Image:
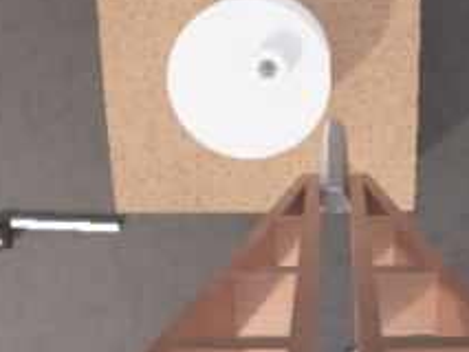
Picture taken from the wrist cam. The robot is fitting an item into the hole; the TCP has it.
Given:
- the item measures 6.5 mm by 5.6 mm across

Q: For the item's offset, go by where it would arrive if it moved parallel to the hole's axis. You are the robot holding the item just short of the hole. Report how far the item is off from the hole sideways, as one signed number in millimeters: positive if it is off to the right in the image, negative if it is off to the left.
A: +21.8 mm
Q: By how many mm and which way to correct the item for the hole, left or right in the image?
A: 21.8 mm left
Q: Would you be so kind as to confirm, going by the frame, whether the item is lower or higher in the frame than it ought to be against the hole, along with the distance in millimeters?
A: Lower, 10.2 mm
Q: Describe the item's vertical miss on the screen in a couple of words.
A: Too far down
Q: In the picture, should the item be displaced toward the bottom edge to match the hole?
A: No
